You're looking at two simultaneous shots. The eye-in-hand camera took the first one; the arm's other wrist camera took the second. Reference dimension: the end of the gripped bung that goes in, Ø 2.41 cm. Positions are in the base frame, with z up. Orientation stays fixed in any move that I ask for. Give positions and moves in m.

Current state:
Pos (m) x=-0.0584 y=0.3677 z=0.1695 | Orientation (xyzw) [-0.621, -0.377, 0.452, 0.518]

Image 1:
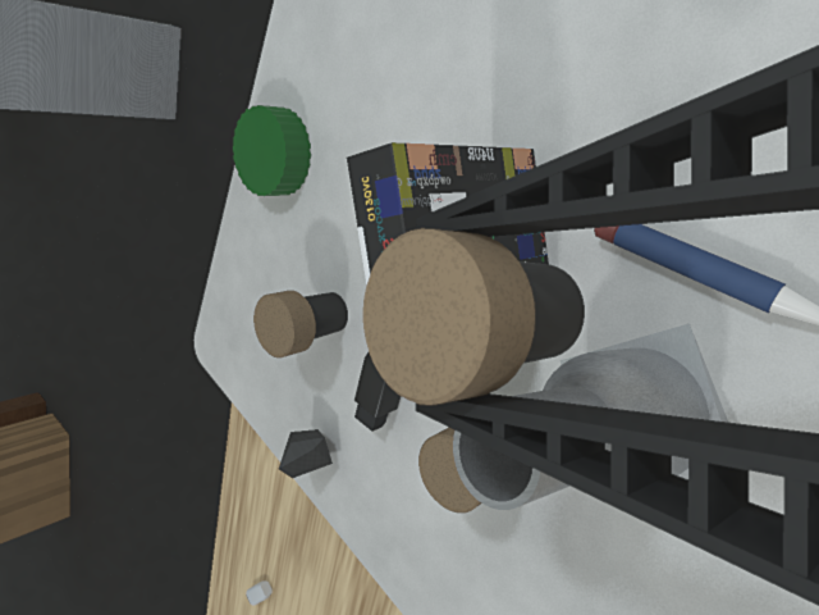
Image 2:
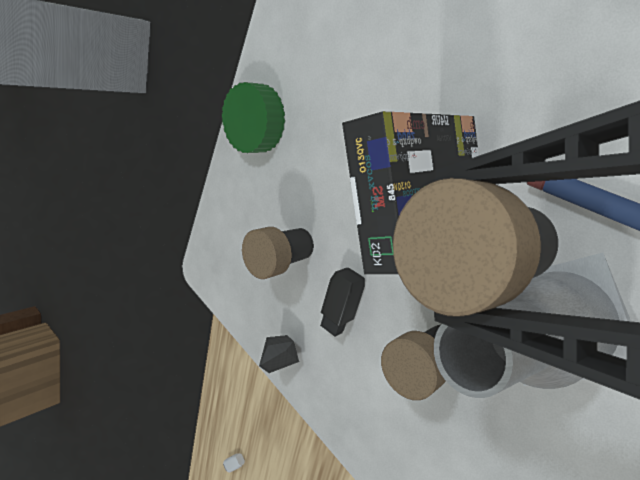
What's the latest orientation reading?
[-0.621, -0.377, 0.452, 0.518]
